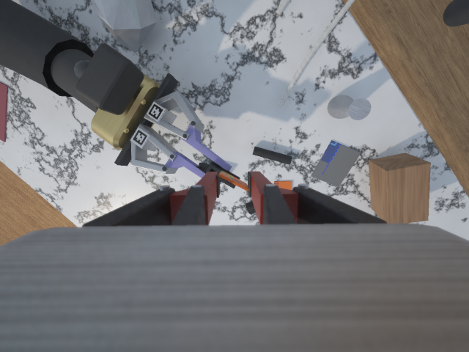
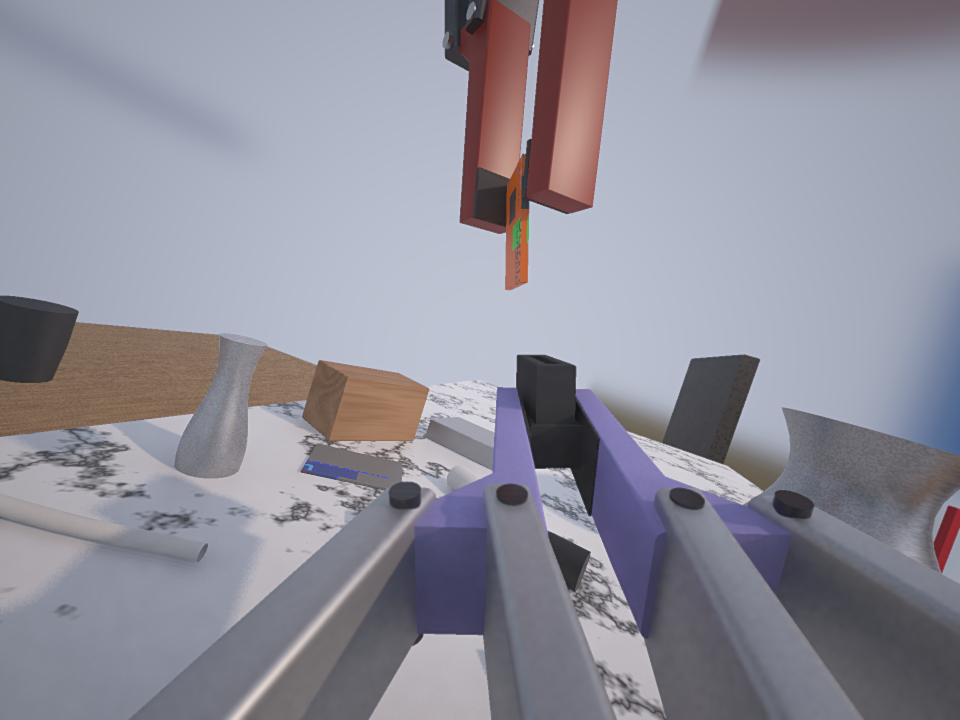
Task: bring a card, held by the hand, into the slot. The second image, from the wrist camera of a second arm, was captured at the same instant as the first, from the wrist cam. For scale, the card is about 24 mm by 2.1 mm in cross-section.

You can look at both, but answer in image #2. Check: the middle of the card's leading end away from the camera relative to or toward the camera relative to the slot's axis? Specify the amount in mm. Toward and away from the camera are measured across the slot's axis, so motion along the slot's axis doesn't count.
8.1 mm away
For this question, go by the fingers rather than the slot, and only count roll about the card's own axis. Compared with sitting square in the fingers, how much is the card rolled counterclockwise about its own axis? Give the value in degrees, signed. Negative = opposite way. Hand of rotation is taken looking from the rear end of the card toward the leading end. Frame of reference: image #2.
-29
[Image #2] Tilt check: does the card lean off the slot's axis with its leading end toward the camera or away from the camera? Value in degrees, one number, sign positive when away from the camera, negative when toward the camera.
0
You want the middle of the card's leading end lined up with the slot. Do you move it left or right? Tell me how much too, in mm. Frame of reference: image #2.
7.8 mm right
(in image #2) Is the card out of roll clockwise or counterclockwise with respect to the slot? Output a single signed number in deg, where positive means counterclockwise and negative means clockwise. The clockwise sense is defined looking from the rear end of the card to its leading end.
2
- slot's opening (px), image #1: [221, 176]
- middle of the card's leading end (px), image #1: [233, 177]
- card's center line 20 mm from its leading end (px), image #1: [233, 180]
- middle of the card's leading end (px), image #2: [515, 286]
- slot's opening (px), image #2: [542, 358]
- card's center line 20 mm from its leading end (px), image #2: [516, 215]
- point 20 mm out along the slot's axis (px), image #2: [544, 283]
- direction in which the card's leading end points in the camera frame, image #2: [-0.01, 1.00, 0.08]
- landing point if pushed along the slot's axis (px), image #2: [514, 355]
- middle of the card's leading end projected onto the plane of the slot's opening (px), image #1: [233, 175]
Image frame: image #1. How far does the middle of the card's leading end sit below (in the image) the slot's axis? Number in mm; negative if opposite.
-0.7
